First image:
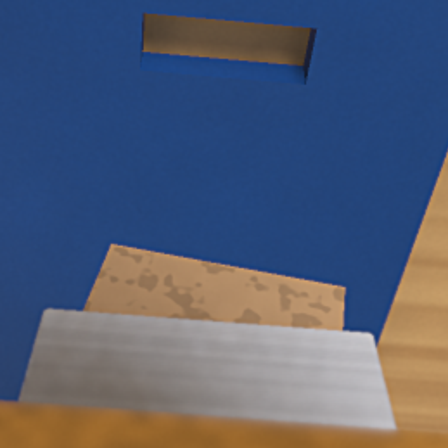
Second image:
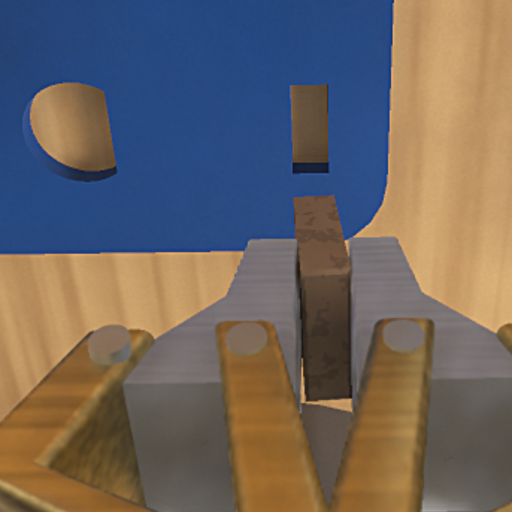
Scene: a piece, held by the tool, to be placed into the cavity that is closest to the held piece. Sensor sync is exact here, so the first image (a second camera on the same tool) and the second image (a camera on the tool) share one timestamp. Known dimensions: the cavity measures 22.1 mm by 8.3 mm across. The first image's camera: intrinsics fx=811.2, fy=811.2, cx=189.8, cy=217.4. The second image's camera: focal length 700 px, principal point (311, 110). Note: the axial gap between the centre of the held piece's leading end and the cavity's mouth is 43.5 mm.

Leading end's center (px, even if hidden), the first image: (223, 289)
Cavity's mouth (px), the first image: (226, 49)
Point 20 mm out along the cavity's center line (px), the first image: (226, 141)
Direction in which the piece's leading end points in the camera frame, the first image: [0.19, -0.59, 0.79]
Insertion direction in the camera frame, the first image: [0.04, -0.66, 0.75]
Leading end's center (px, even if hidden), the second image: (315, 251)
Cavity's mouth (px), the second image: (309, 130)
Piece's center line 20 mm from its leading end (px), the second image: (325, 320)
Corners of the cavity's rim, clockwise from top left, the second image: (289, 85), (328, 84), (328, 173), (292, 173)
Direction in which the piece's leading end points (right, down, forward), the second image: [-0.07, -0.29, 0.95]
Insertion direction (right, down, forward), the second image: [0.00, -0.44, 0.90]
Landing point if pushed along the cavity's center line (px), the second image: (314, 129)
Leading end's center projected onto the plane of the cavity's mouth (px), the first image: (225, 42)

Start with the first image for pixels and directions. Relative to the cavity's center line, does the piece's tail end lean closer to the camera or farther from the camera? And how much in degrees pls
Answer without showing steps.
Closer, 5°

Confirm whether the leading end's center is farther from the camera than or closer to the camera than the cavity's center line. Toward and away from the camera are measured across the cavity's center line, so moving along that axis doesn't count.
Closer

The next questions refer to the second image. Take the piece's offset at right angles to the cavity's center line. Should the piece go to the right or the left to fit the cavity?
It should go to the left.
